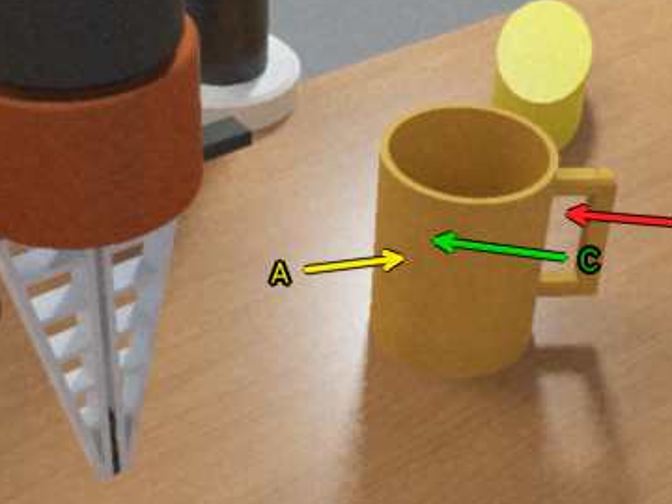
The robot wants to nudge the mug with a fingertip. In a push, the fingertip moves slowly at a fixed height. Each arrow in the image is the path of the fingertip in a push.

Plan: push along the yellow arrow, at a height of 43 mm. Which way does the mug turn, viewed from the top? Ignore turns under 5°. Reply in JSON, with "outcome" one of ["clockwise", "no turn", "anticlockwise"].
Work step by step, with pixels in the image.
The push goes from [306, 269] to [400, 258].
In the image, it goes mostly right.
The center of mass is at [471, 251].
The push's line passes through the center of mass.
Pushing right, through the center of mass, slides it with almost no turn.
Answer: {"outcome": "no turn"}
